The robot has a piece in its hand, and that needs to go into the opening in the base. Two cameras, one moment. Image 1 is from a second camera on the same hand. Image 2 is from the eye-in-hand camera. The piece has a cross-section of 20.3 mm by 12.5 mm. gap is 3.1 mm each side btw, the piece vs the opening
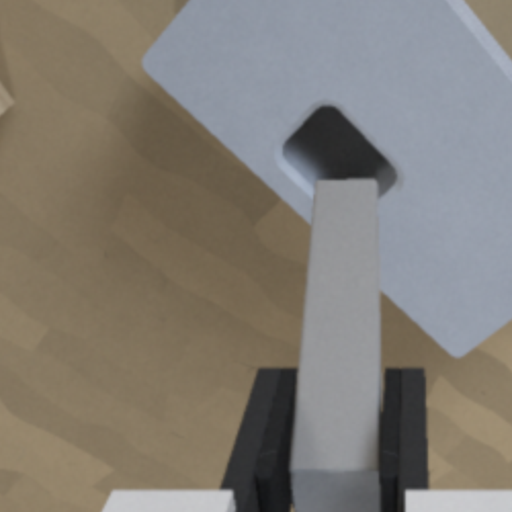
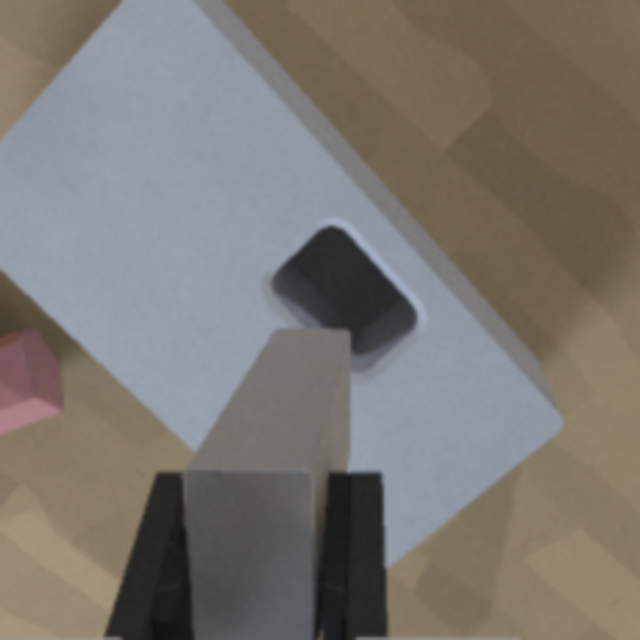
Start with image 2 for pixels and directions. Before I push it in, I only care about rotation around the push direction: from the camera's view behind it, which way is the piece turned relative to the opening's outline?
Clockwise
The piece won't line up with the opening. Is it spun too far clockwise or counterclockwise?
It's spun 42.8° too far clockwise.
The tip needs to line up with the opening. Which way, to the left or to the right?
right
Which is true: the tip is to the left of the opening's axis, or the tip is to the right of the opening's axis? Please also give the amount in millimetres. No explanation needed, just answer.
left, 3 mm
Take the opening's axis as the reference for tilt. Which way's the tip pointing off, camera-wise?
Away from the camera.
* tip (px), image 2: (312, 391)
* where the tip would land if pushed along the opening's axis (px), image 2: (324, 321)
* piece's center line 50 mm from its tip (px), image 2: (280, 483)
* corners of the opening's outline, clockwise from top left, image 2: (261, 286), (332, 218), (426, 321), (355, 383)
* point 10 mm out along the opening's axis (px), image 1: (337, 182)
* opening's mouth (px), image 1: (339, 166)
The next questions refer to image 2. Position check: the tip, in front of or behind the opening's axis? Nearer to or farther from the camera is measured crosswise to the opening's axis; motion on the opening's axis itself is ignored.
behind
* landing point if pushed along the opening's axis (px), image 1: (355, 152)
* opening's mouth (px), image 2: (344, 304)
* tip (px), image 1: (348, 223)
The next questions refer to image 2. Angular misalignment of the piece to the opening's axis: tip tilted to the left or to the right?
right
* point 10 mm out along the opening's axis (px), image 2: (343, 318)
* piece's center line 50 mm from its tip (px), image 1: (343, 385)
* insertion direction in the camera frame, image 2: [0.02, -0.47, 0.89]
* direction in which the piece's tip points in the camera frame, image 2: [0.04, -0.36, 0.93]
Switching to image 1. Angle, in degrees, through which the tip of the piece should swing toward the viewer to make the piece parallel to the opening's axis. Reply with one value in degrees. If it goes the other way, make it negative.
-6.3
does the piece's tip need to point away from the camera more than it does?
yes
